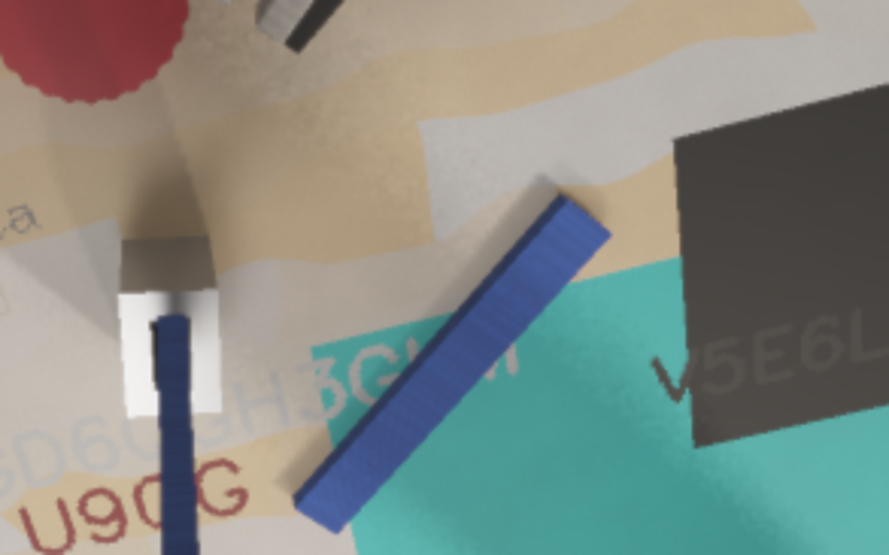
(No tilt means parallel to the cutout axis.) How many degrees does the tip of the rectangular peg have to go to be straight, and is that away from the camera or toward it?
10°, away from the camera

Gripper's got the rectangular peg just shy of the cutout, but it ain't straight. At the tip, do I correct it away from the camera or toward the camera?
Away

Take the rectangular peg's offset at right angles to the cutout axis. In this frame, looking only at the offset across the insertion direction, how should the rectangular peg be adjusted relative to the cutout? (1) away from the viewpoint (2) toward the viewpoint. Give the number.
1

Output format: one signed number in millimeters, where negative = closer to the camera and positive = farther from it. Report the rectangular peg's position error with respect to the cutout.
-4.2
